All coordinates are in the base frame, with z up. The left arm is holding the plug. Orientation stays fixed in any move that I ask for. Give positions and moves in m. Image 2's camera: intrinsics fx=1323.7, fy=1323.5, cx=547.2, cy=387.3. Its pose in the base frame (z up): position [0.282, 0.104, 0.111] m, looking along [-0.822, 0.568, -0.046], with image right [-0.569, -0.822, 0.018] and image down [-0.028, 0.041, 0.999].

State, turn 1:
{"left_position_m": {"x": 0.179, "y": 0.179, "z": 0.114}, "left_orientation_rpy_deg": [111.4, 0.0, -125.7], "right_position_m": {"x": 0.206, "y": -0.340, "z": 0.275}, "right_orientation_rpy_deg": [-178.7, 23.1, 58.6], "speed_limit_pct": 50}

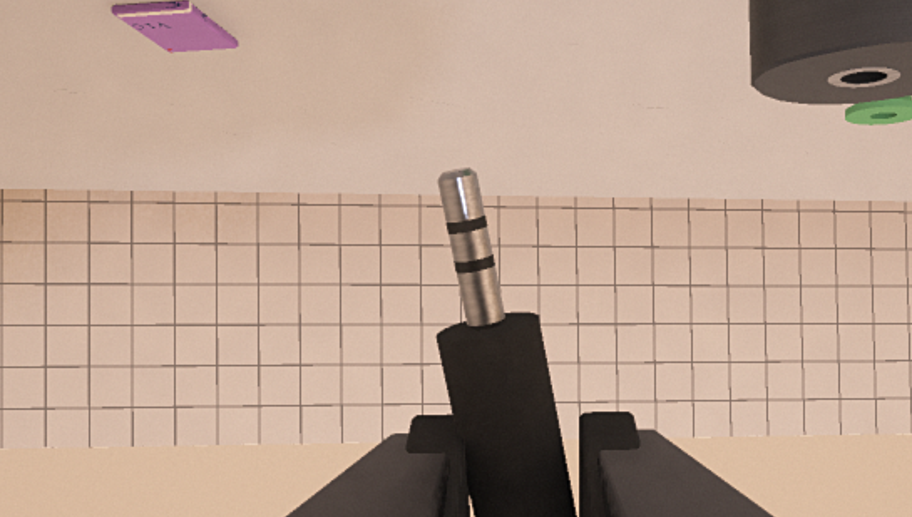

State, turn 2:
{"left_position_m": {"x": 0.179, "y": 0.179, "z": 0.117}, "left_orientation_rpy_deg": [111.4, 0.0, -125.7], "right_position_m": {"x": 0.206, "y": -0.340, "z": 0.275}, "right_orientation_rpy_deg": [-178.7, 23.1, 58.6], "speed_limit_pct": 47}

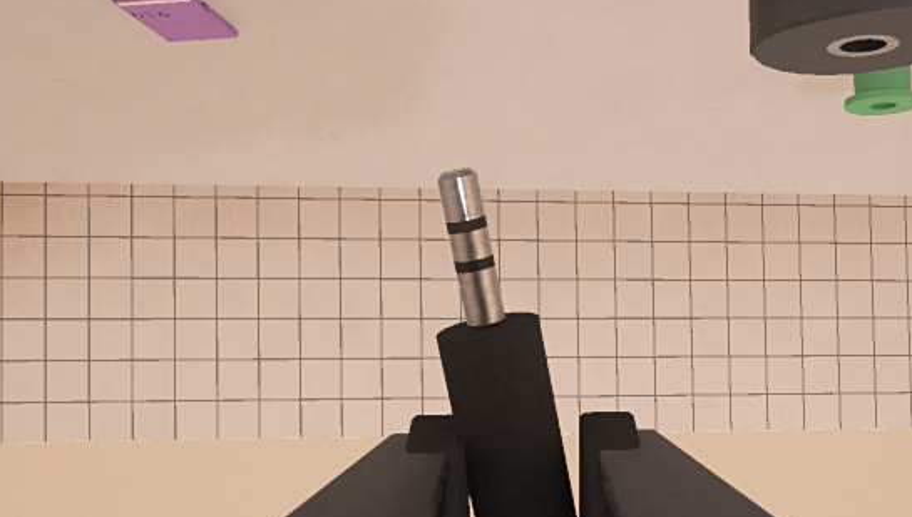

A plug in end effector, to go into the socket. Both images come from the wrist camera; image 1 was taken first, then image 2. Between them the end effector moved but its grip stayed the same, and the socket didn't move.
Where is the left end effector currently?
{"x": 0.179, "y": 0.179, "z": 0.117}
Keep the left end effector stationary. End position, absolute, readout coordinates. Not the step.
{"x": 0.179, "y": 0.179, "z": 0.117}
